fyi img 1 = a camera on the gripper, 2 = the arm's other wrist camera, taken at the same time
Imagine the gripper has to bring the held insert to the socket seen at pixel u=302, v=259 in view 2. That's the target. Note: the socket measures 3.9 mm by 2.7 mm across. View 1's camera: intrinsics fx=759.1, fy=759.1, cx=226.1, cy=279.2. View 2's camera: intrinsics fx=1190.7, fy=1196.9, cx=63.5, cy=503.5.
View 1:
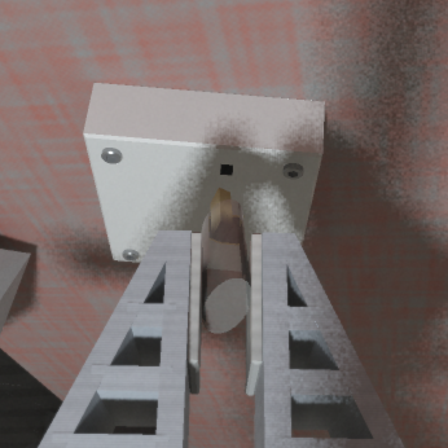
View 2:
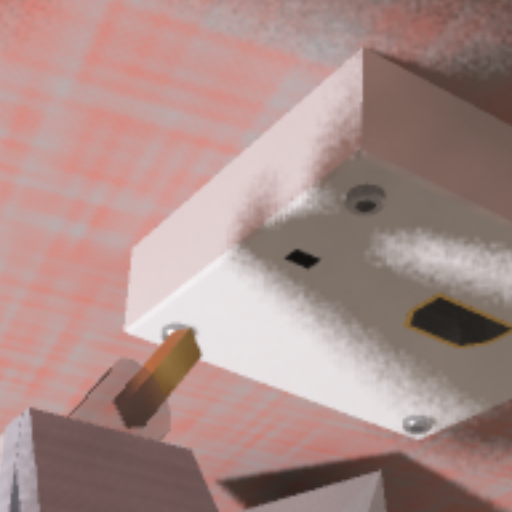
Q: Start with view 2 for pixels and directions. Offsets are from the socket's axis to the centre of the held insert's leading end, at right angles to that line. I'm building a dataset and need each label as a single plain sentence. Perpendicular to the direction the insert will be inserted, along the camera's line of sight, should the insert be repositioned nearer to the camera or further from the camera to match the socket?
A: It should be repositioned further from the camera.

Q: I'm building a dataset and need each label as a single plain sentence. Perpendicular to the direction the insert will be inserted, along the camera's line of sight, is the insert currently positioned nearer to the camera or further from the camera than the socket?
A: It is positioned nearer to the camera.

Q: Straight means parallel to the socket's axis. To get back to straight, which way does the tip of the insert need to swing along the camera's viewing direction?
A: Toward the camera

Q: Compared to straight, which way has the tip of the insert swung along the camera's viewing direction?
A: Away from the camera

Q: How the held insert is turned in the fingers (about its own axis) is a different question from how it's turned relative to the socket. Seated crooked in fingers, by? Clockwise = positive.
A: +25.1°

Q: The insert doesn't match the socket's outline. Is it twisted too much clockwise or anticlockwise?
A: clockwise

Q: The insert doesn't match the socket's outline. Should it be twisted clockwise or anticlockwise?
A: anticlockwise

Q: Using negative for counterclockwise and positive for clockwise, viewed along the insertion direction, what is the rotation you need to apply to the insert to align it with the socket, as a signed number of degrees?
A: -24.5°

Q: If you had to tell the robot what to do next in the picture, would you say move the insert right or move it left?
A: I'd say move it right.

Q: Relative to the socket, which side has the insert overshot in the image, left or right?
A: Left

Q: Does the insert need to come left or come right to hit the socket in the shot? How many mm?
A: Right, 13 mm

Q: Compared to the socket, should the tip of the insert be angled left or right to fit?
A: Left.

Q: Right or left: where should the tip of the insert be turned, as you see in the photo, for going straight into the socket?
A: left

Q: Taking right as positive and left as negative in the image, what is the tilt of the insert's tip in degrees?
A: 22.8°
